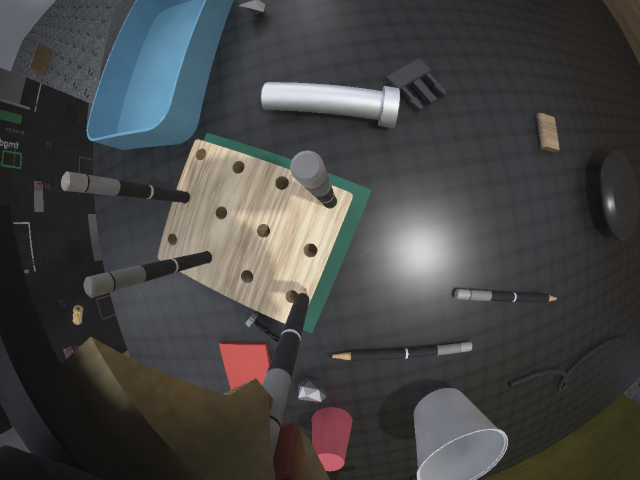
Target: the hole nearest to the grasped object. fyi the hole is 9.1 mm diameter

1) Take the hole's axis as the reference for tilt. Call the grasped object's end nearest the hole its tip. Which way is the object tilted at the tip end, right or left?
Left
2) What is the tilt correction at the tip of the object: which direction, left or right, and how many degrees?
Right, 2.8°
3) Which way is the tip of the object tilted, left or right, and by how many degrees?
Left, 2.8 degrees
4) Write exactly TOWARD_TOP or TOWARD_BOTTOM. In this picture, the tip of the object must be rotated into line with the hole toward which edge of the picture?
TOWARD_BOTTOM
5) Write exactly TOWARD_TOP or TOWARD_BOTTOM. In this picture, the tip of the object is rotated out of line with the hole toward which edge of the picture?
TOWARD_TOP
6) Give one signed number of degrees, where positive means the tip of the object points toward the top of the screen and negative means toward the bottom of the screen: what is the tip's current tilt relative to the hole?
4.6
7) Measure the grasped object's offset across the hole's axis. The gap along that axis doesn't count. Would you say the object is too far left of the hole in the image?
No
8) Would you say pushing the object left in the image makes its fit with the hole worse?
No
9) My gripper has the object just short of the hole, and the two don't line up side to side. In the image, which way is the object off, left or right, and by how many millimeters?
Right, 9.3 mm
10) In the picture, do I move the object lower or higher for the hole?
Move it lower in the picture.
